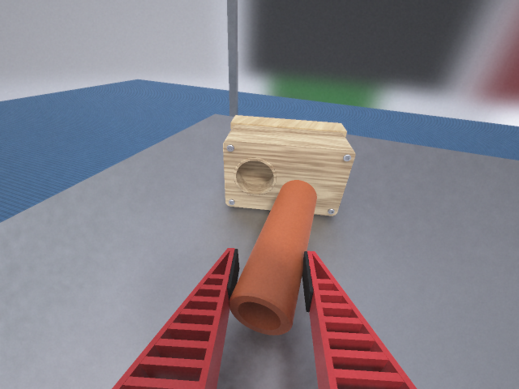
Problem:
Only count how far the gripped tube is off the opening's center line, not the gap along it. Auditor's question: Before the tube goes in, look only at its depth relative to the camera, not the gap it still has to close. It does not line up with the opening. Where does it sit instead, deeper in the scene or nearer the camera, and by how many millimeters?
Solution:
Deeper in the scene, 4.8 mm
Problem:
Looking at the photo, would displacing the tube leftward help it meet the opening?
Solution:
Yes
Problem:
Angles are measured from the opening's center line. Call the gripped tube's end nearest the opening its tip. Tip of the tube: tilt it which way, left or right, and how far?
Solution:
13° to the left
